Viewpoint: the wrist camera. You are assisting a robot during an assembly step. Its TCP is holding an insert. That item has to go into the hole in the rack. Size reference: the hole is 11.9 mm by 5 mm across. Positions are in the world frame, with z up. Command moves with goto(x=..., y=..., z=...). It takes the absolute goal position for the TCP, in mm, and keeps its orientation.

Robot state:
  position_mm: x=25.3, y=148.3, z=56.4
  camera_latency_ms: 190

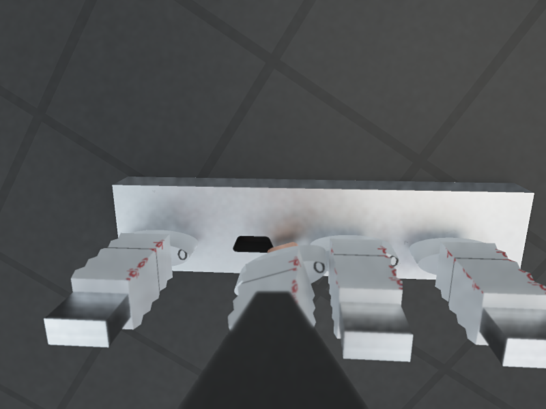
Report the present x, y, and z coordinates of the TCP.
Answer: x=25.3, y=148.3, z=56.4
